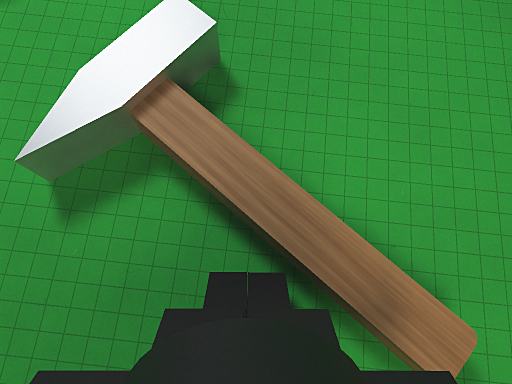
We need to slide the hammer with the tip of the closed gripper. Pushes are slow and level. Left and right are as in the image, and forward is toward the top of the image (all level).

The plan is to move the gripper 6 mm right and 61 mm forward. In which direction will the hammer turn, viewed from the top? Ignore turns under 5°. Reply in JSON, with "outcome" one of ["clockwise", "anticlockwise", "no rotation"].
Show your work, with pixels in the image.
The push goes from [247, 287] to [262, 137].
In the image, it goes mostly up.
The center of mass is at [151, 92]. Projected to the push's height, it's at [154, 99].
The push's line passes right of the center of mass.
Pushing up, right of the center of mass, turns it counterclockwise.
Answer: {"outcome": "anticlockwise"}
